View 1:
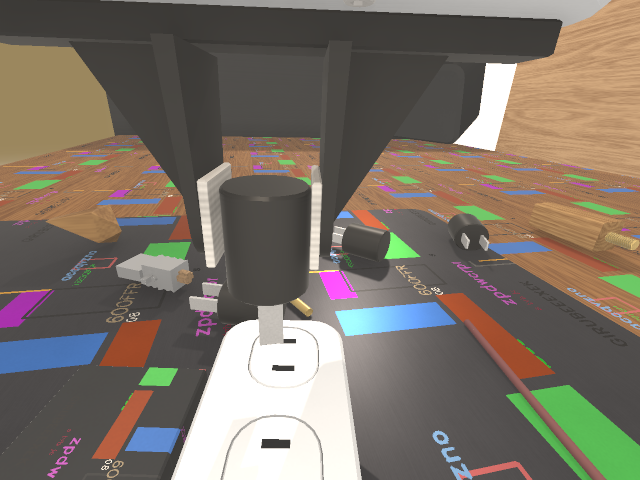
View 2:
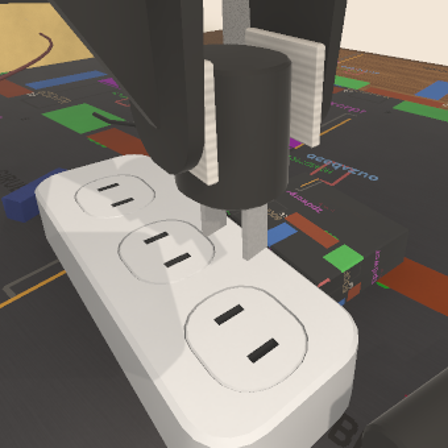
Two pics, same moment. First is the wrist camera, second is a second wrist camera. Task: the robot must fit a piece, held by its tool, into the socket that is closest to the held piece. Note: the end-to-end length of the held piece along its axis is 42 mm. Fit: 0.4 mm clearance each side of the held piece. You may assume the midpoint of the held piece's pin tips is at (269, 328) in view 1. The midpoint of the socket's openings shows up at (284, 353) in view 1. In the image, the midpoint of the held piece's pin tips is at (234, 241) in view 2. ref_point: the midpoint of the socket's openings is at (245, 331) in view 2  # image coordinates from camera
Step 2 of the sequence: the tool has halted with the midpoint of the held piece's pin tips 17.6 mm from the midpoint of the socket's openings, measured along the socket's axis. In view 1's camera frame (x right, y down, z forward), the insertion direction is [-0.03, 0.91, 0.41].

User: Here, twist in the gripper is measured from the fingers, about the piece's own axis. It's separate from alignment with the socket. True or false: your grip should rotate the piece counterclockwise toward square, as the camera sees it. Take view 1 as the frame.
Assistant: False
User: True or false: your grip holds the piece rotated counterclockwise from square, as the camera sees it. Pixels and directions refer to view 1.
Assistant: True
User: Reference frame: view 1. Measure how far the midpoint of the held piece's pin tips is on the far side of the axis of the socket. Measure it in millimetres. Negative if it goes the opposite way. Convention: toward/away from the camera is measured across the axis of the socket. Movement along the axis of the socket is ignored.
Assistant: -8.4
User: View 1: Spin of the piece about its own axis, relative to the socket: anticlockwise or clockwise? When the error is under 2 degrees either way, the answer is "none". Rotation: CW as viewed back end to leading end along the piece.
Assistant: Anticlockwise
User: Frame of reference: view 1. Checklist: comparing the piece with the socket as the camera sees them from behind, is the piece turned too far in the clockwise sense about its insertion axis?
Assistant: No
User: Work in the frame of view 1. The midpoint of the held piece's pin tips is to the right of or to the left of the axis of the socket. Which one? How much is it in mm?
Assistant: 4.5 mm left
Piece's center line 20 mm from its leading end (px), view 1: (268, 267)
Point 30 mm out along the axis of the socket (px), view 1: (284, 276)
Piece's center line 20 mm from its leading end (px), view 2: (231, 162)
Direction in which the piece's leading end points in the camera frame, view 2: [-0.03, 0.91, 0.41]
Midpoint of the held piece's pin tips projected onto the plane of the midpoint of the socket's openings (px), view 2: (236, 300)
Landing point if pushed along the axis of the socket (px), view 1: (271, 373)
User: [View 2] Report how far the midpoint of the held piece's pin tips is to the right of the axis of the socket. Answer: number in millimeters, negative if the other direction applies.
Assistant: -2.0
